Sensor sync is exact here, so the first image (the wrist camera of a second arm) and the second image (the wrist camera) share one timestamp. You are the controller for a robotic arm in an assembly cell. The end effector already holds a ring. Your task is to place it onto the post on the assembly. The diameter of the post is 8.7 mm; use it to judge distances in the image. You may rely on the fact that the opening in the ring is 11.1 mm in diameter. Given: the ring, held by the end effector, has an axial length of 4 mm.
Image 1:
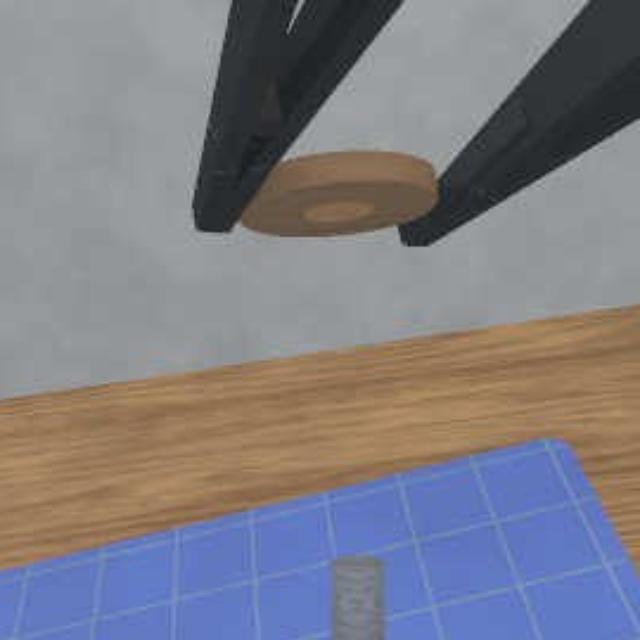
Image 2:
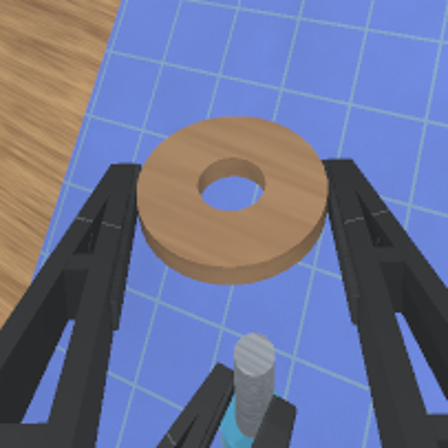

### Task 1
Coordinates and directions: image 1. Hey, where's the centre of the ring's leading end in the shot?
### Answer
(338, 212)
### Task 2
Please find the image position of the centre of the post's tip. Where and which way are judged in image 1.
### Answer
(356, 561)
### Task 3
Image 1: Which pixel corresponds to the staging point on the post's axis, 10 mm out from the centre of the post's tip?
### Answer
(355, 499)
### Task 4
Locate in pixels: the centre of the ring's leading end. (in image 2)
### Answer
(232, 202)
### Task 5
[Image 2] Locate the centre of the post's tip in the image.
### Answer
(254, 354)
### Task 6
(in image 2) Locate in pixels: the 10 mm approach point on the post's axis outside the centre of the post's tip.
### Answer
(254, 328)
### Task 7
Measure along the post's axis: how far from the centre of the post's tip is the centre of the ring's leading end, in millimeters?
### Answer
55.1 mm
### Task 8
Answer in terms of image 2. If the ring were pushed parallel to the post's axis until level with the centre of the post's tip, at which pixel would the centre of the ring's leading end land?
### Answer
(236, 367)
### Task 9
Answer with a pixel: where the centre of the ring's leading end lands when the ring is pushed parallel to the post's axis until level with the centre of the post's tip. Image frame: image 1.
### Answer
(343, 567)
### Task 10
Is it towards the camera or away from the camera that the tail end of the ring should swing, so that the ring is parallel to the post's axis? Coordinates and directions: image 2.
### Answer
towards
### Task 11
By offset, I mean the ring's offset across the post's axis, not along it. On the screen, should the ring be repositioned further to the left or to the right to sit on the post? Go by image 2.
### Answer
It should be repositioned further to the right.
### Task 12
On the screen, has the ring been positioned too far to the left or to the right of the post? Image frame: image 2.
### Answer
It has been positioned too far to the left.
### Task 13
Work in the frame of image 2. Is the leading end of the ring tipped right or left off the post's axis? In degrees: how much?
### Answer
right, 2°
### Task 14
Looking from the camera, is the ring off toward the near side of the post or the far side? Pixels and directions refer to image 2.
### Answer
Near side
